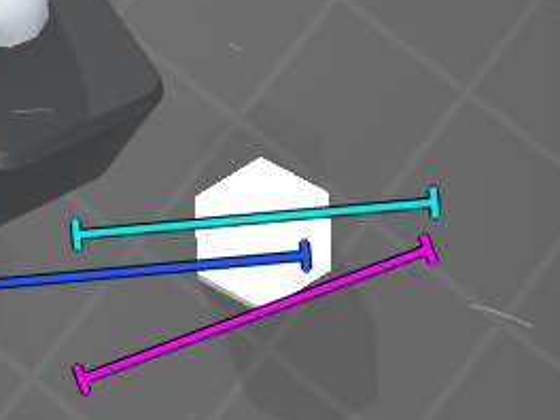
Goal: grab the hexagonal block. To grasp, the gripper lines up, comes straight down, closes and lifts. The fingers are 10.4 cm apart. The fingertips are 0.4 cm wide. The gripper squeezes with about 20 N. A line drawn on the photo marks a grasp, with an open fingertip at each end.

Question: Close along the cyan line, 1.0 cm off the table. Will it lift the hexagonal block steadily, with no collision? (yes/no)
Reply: yes
